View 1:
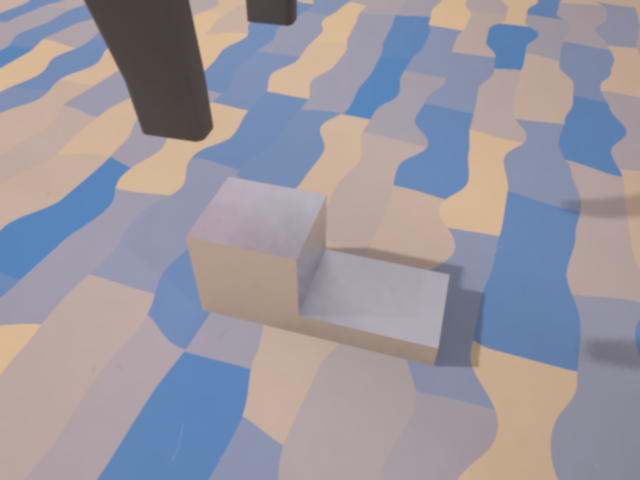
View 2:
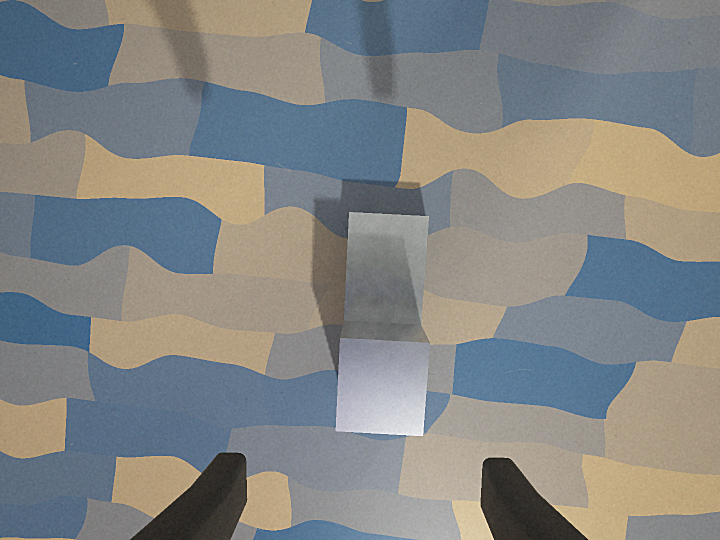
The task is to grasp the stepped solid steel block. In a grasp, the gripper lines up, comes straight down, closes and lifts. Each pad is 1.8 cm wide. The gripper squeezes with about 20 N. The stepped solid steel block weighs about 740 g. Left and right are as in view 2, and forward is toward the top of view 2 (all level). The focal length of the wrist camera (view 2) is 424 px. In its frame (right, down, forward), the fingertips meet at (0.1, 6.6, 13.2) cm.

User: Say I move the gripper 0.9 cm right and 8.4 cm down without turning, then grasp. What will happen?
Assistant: It's held firmly, and lifts cleanly.
